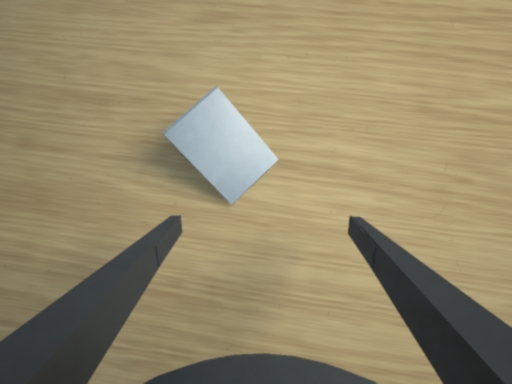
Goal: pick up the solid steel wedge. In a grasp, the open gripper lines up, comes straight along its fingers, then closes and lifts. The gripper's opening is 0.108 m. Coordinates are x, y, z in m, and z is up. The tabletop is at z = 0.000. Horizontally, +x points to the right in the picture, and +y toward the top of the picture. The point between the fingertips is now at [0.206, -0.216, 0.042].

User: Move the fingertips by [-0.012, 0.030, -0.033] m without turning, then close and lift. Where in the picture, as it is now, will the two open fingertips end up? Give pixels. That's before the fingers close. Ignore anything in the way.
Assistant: [182, 190] and [317, 190]

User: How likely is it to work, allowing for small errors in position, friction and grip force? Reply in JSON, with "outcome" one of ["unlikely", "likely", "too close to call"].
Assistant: {"outcome": "unlikely"}
